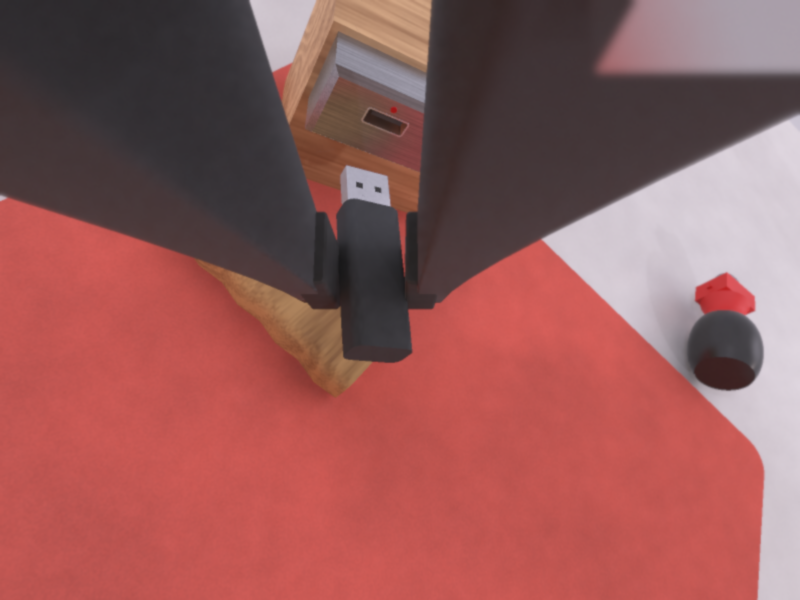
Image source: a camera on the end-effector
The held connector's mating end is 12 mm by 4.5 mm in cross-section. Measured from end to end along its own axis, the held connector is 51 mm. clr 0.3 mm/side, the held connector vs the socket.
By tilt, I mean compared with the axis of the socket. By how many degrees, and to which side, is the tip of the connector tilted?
5.5° to the left

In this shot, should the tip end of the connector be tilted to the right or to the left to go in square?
It should be tilted to the right.

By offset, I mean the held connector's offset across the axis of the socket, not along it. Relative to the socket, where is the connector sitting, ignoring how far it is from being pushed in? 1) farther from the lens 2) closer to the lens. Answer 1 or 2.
2

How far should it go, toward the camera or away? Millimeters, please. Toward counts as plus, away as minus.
-2 mm

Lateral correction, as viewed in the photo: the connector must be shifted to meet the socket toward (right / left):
Right

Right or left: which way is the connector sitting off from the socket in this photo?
left

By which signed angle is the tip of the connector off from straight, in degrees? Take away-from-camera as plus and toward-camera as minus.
-2.6°

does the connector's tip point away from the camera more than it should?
no

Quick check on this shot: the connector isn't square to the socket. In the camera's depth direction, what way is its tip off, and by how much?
Toward the camera, 2.6°

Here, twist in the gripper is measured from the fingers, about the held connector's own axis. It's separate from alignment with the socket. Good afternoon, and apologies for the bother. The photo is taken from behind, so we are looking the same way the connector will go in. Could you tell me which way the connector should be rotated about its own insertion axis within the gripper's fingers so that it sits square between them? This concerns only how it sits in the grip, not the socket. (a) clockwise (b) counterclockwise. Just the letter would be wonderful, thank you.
b
